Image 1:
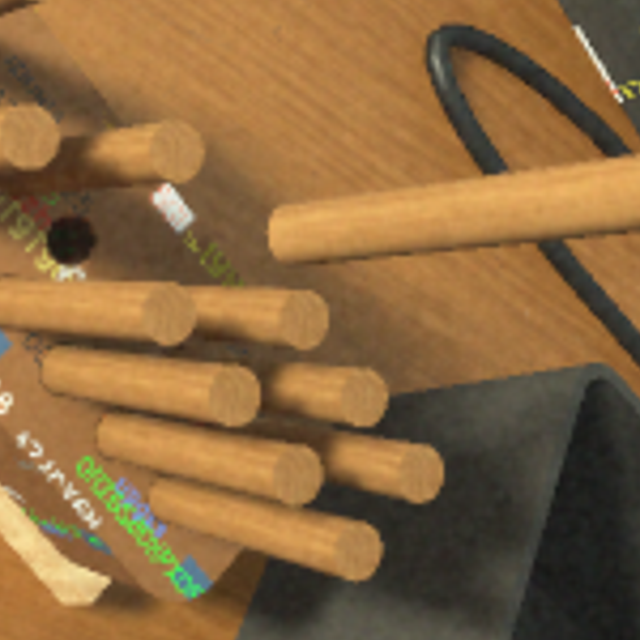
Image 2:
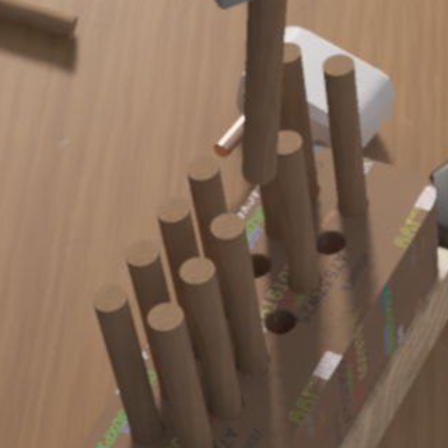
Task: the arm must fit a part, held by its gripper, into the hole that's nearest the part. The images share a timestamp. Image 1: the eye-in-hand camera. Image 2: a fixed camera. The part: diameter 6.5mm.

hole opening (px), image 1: x=71, y=240
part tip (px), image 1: x=290, y=235
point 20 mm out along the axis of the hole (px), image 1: x=146, y=239
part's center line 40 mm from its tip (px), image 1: x=632, y=194
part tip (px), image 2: x=258, y=171
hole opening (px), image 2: x=279, y=321
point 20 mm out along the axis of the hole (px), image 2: x=269, y=257
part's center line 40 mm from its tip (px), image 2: x=265, y=28
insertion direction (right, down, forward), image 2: [0.19, 0.66, 0.72]
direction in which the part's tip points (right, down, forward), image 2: [0.06, 0.54, 0.84]
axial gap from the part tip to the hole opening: 46 mm
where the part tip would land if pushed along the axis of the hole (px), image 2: x=284, y=329
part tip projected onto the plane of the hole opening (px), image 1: x=88, y=239
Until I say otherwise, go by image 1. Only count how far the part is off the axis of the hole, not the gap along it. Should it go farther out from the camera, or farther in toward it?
Farther in toward the camera, 2 mm.
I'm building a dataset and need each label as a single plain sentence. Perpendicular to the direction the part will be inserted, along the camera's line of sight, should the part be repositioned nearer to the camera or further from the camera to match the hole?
It should be repositioned nearer to the camera.
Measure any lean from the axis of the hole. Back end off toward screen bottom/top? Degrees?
Toward screen top, 4°
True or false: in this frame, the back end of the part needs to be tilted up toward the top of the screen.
False
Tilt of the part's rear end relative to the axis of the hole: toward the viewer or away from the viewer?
away
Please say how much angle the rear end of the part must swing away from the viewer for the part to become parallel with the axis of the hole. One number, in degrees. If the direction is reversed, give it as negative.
-11
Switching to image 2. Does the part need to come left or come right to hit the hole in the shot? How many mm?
Left, 1 mm
